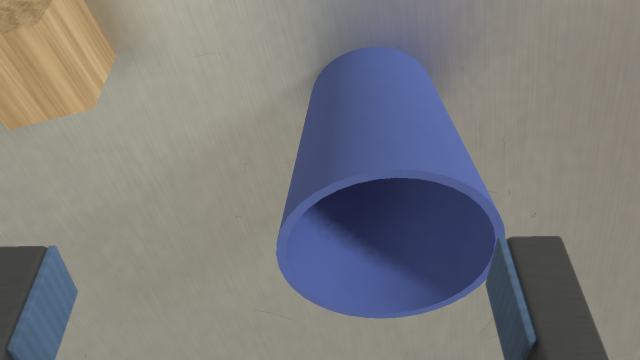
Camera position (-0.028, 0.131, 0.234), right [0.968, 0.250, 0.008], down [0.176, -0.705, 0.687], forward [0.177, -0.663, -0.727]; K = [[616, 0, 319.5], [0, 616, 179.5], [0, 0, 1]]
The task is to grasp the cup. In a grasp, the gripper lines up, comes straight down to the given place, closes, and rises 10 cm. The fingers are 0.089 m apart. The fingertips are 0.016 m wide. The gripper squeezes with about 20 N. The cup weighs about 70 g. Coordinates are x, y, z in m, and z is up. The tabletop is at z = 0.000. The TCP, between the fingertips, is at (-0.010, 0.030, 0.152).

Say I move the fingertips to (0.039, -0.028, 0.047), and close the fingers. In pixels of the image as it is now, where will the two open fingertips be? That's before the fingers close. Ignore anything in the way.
(270, 170) and (486, 166)

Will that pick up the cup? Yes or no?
Yes

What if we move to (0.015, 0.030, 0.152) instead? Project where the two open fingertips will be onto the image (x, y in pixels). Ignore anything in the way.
(188, 286) and (597, 278)

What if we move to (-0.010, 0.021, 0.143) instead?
(80, 263) and (464, 256)

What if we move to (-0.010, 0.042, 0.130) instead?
(97, 161) and (493, 152)

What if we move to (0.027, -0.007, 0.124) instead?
(227, 287) and (530, 282)

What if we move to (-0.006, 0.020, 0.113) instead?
(126, 179) and (458, 172)
